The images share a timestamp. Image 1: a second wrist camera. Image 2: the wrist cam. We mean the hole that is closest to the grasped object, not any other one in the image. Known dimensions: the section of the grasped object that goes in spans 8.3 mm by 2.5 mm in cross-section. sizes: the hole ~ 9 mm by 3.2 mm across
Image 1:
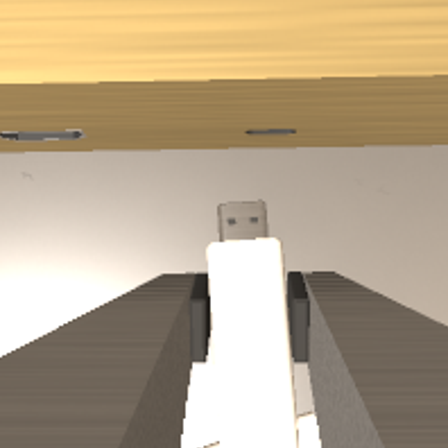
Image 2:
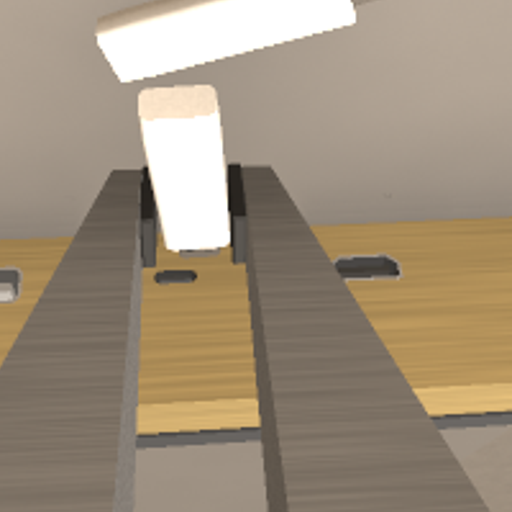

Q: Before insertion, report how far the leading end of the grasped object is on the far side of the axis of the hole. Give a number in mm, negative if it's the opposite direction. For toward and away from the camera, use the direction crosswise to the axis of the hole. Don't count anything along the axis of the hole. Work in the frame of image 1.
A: -2.4

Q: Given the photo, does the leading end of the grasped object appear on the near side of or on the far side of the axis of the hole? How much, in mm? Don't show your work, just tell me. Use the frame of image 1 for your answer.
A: near side, 2.4 mm

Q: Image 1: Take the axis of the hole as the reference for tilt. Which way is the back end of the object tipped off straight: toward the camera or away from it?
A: The back end is tipped toward the camera.

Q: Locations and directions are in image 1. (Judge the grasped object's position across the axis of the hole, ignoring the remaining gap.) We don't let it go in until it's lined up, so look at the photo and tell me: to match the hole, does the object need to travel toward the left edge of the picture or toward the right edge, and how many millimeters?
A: Toward the right edge, 5.2 mm

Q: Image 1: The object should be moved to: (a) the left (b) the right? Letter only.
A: b
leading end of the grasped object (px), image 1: (241, 203)
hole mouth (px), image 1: (270, 131)
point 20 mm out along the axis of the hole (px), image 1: (272, 245)
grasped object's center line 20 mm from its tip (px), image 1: (250, 320)
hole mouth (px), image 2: (175, 276)
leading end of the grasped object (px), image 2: (200, 252)
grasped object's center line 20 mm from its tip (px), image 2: (192, 199)
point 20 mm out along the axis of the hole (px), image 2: (172, 223)
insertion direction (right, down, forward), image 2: [-0.04, 0.63, 0.77]
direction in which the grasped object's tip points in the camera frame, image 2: [0.02, 0.57, 0.82]
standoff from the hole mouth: 13.0 mm
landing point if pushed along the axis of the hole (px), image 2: (200, 285)
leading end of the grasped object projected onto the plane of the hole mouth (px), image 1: (240, 128)
